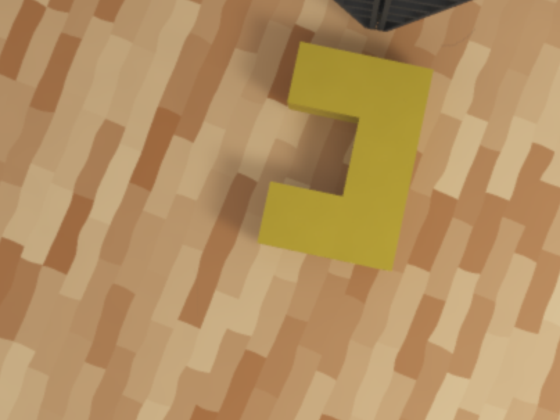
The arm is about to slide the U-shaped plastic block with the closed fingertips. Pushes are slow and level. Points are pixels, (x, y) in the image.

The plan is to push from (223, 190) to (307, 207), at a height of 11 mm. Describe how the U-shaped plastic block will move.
It slides, and turns counterclockwise by about 15° (seen from above).
